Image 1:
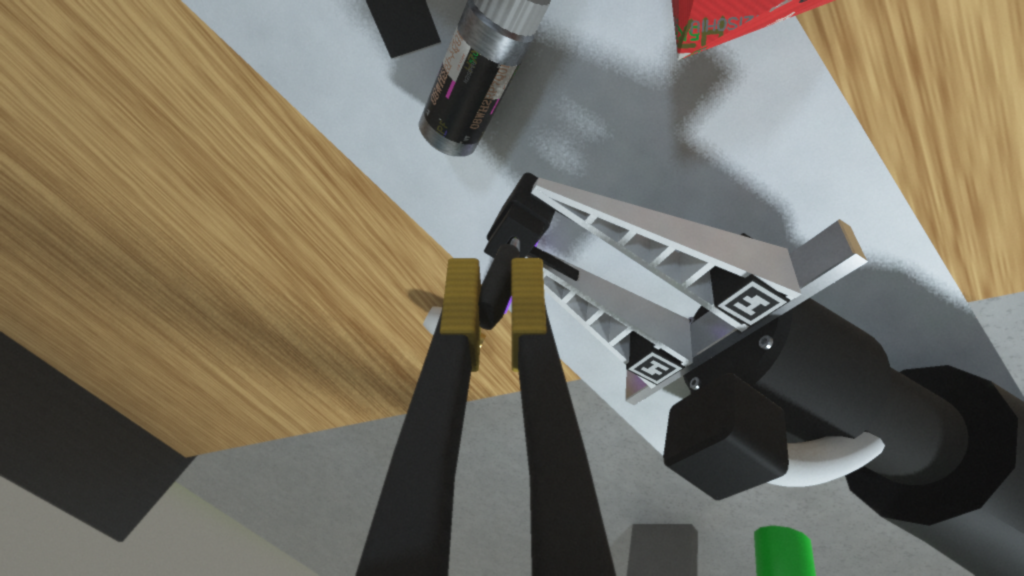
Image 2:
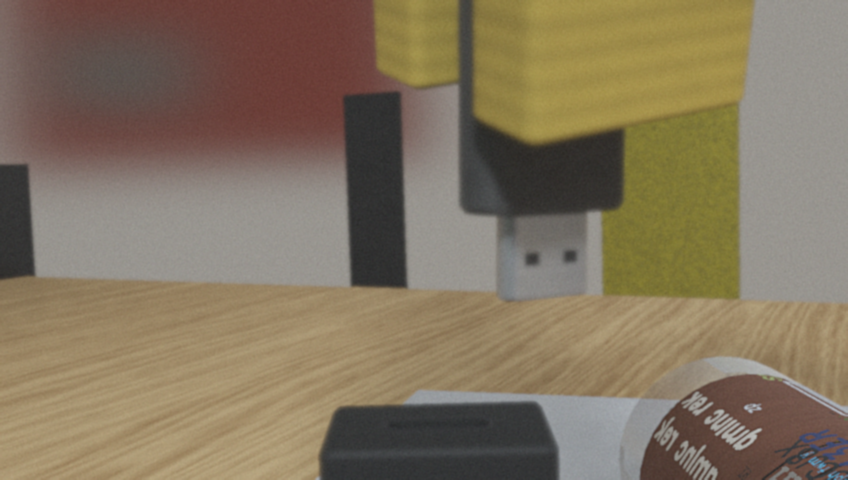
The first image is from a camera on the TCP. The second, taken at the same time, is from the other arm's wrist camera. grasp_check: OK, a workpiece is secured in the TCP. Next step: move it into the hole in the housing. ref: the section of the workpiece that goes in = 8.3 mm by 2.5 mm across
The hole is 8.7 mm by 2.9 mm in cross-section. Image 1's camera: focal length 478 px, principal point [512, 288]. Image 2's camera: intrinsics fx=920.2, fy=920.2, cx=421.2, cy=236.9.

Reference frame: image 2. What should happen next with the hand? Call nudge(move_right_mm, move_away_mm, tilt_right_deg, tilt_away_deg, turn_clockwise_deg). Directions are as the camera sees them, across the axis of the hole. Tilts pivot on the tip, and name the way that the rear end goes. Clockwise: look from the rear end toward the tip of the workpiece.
nudge(-8.8, 0.0, -1, 0, 27)
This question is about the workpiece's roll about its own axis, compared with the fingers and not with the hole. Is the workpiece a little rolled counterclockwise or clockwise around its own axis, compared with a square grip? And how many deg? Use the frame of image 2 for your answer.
Clockwise, 1°
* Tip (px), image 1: [515, 248]
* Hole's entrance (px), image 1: [510, 245]
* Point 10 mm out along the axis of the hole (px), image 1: [502, 263]
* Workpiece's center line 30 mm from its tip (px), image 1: [486, 315]
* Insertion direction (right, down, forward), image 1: [0.27, -0.65, 0.71]
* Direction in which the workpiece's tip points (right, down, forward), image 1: [0.26, -0.64, 0.72]
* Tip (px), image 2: [542, 296]
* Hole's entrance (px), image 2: [437, 424]
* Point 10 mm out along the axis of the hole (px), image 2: [434, 306]
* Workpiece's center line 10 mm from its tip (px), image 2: [543, 173]
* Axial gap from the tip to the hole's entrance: 10.7 mm
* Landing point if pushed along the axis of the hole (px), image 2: [544, 423]
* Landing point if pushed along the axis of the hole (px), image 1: [524, 229]
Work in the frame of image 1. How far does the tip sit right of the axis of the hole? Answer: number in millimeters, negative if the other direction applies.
1.9
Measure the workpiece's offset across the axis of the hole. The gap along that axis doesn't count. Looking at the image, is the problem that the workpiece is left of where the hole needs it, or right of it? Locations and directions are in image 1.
It's right of it.
